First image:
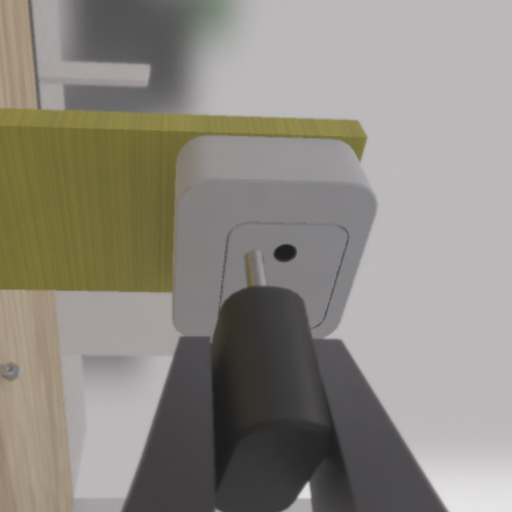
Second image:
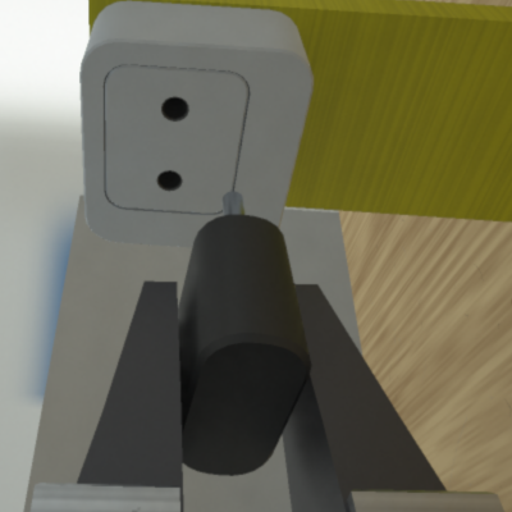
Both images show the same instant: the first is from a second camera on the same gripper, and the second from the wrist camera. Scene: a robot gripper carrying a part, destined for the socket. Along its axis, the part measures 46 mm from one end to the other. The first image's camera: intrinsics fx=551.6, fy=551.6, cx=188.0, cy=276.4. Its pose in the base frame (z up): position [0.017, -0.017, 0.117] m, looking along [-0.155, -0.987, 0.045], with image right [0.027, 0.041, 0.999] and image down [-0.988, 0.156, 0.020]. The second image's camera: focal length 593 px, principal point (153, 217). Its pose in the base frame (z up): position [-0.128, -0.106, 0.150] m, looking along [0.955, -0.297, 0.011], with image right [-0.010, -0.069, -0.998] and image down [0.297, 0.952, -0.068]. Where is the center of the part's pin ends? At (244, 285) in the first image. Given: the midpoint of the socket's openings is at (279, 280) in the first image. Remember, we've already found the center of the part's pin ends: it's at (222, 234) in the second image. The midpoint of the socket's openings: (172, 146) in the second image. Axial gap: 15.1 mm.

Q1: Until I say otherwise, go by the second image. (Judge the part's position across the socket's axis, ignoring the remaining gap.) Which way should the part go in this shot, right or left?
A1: It should go left.
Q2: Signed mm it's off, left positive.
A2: -11 mm
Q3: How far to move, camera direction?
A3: 13 mm toward the camera.
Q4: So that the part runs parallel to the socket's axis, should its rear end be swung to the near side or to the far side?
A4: far side
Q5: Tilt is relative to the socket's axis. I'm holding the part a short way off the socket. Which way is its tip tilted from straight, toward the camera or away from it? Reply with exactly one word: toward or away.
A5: away
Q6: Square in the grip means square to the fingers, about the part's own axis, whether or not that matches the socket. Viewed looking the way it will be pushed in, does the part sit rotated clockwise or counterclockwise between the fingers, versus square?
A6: clockwise
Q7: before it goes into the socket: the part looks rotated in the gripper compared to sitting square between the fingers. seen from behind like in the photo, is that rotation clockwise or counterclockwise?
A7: clockwise
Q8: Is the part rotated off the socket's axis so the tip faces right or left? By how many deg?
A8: 1° left
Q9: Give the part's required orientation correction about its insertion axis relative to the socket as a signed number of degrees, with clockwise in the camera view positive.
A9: -5°
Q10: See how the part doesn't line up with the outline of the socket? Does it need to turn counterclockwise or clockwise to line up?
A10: counterclockwise
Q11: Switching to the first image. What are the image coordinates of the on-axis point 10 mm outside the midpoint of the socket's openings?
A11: (285, 307)
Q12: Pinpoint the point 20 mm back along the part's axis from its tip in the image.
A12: (252, 356)
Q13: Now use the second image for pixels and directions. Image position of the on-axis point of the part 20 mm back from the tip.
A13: (227, 298)
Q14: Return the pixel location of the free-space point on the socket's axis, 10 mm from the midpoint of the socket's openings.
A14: (170, 172)
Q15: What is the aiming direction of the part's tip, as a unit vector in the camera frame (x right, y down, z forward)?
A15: [0.05, -0.59, 0.80]
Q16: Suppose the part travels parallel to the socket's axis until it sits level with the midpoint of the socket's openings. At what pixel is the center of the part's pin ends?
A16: (220, 192)
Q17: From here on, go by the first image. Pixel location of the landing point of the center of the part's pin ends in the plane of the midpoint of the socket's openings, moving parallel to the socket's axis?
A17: (238, 245)
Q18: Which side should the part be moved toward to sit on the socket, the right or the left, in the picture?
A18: right
